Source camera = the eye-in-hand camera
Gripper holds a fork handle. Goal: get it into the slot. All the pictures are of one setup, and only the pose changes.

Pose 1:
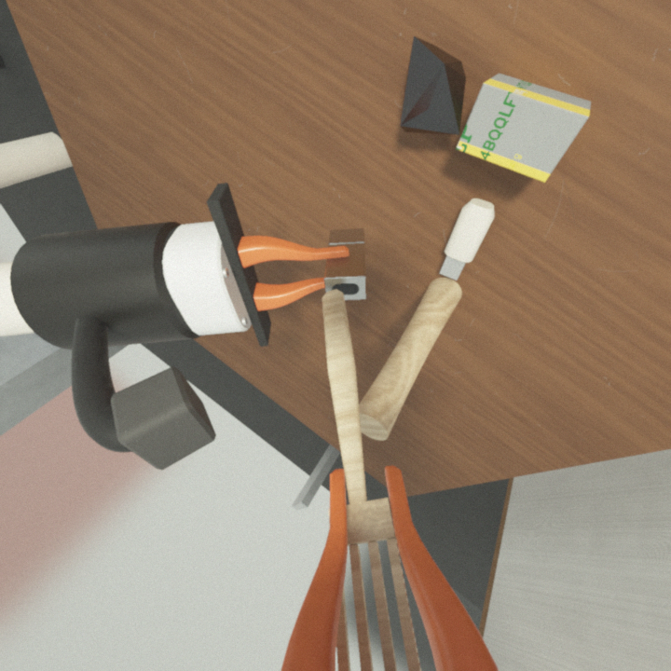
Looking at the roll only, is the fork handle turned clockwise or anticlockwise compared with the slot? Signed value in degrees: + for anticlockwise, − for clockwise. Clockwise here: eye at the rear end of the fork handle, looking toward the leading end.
11

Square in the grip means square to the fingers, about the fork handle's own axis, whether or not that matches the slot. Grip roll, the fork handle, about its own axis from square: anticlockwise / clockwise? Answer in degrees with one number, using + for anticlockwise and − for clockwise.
12

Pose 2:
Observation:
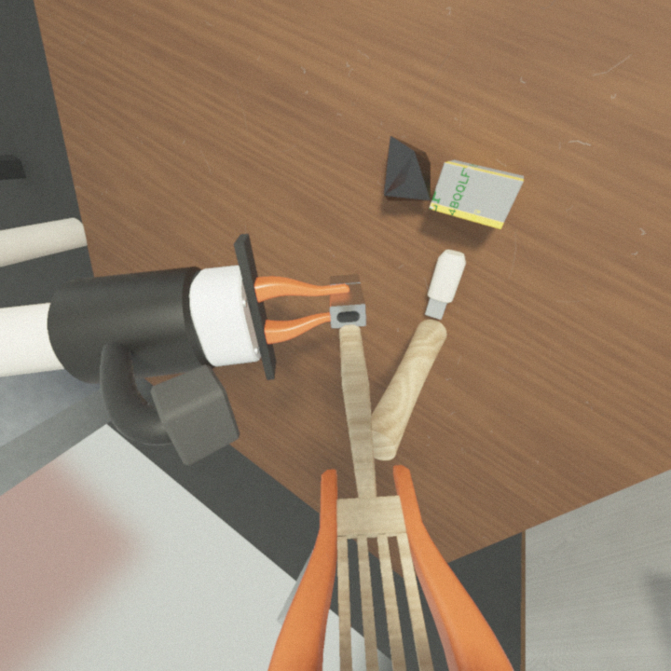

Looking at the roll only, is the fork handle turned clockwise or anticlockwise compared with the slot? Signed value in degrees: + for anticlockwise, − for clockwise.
0

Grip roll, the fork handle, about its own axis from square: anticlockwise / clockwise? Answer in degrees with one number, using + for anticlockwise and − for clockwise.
0

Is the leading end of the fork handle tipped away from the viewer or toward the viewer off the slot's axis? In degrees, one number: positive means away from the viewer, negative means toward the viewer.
0

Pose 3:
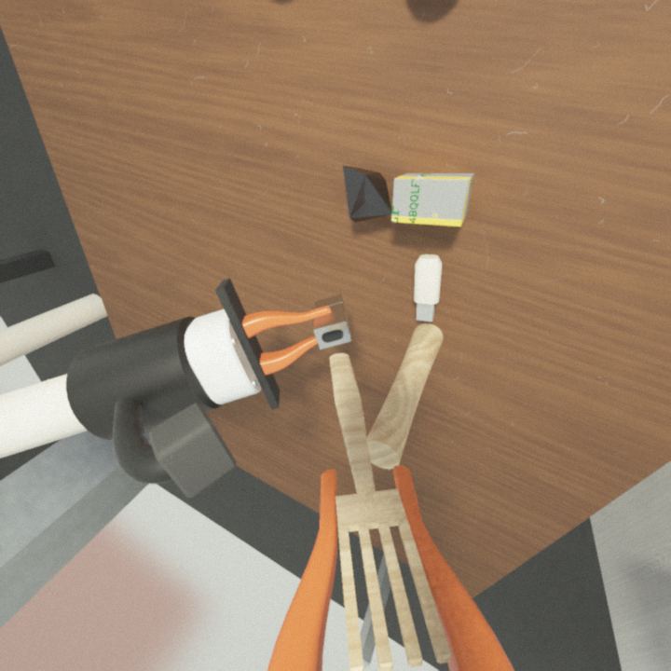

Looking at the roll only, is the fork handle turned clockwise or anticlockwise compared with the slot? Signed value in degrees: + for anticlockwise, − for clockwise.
-11

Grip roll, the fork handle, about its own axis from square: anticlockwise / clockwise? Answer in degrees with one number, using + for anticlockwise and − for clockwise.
0

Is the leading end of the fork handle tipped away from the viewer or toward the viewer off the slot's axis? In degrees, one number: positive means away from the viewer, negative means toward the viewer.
7

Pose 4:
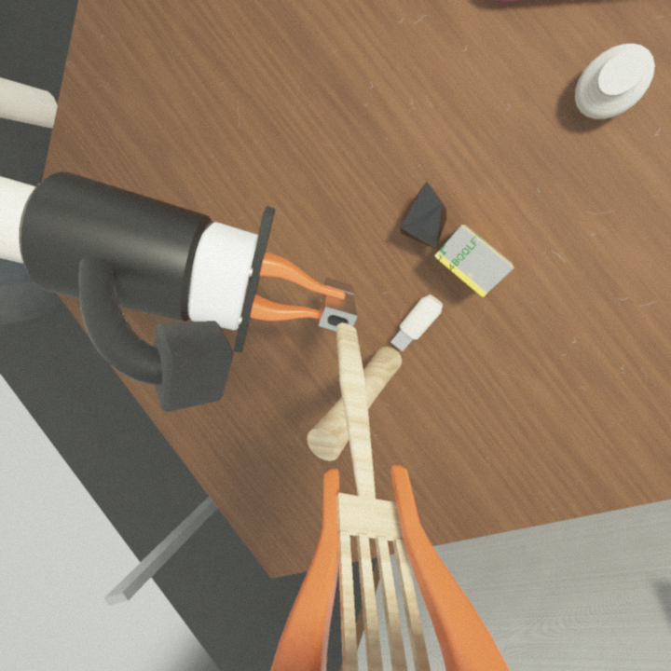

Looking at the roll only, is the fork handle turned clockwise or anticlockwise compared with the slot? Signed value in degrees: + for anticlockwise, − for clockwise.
1

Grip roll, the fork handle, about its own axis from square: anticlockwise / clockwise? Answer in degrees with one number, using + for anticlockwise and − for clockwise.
-23

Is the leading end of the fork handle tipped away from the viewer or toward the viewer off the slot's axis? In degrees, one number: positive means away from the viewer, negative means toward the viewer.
-1

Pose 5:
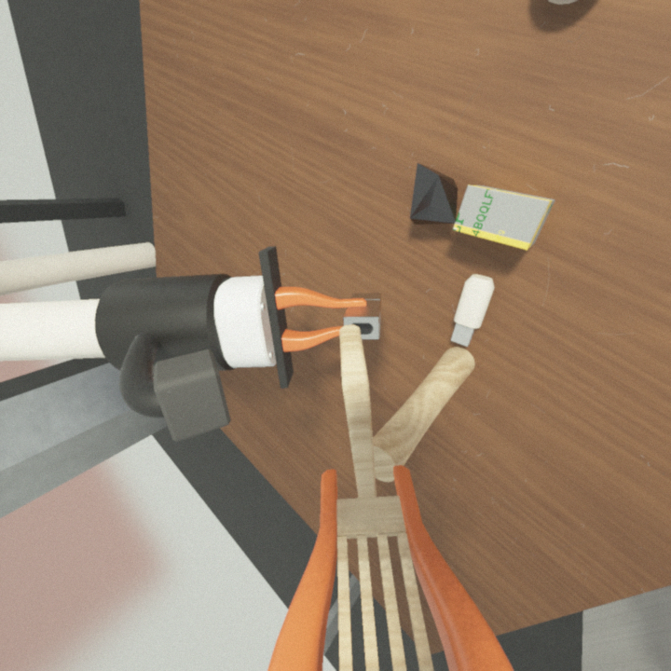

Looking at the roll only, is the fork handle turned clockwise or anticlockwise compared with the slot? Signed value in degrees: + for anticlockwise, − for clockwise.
0

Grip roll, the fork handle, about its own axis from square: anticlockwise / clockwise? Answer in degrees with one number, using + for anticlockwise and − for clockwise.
0

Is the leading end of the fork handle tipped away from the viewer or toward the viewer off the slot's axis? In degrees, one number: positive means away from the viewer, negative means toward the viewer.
-5

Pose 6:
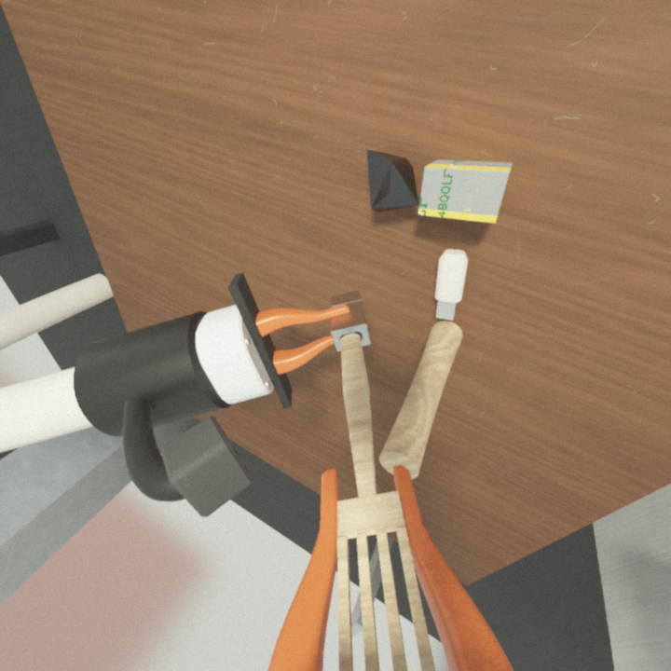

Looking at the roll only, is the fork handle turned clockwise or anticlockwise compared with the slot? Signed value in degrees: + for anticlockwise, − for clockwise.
0

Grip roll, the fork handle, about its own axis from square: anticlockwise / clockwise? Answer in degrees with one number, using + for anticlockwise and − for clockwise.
10

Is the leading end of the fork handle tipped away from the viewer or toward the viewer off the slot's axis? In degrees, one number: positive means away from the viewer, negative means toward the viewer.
3

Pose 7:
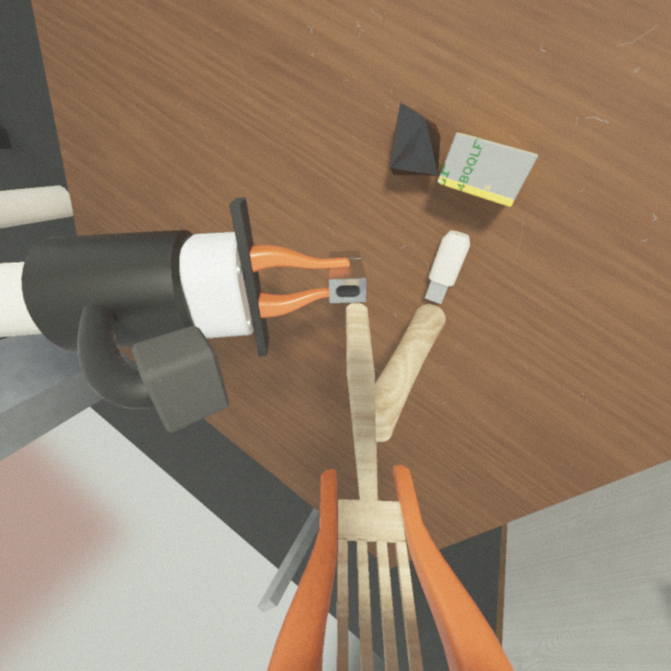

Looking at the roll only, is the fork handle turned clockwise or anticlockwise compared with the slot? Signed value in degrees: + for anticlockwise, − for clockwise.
-5

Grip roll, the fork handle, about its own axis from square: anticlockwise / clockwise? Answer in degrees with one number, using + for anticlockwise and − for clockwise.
-8

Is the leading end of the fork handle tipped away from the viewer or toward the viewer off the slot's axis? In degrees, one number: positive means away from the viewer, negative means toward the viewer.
-7

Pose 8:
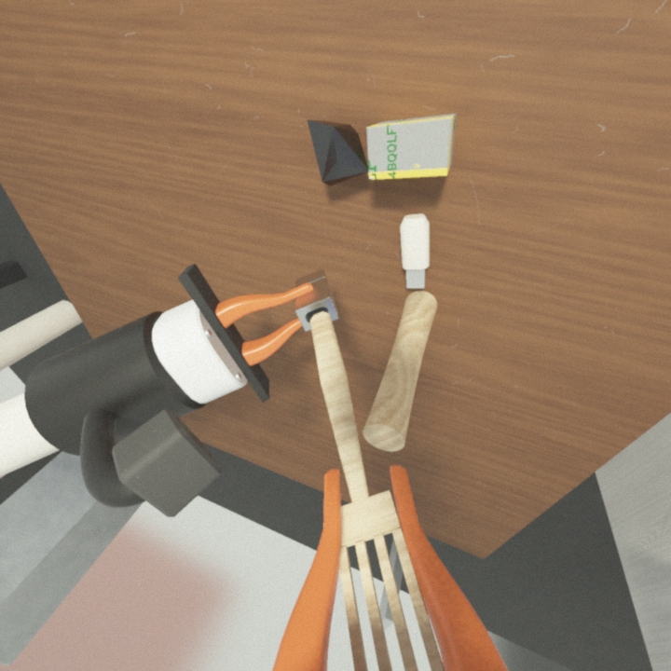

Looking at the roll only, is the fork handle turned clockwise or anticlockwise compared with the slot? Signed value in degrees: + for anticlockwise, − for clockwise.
-1

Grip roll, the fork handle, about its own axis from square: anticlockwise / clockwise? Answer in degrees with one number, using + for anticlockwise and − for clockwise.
15

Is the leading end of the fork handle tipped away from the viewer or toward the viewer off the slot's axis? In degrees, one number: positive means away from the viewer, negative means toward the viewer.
-7
